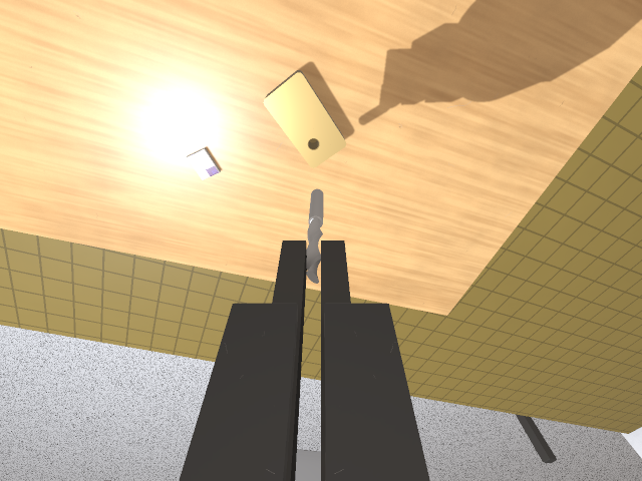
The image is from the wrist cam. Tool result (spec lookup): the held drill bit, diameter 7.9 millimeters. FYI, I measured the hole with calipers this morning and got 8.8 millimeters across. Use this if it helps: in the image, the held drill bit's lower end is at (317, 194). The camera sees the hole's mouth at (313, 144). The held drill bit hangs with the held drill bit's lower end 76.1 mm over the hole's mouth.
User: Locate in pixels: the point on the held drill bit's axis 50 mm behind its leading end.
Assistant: (314, 238)
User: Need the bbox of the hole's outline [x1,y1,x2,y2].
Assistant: [308, 138, 319, 149]
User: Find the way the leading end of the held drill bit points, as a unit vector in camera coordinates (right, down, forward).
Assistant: [0.01, -0.56, 0.83]
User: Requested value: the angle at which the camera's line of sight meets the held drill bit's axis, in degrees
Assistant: 25°
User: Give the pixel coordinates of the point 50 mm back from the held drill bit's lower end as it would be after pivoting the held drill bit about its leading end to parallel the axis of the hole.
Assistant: (322, 237)
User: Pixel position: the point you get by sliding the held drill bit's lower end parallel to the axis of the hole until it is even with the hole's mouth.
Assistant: (312, 155)
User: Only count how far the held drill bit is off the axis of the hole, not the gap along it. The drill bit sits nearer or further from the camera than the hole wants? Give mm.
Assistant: Further, 9 mm.
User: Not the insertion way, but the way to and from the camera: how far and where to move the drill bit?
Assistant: 9 mm closer to the camera
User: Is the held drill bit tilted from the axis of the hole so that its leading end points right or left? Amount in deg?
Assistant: Right, 5°
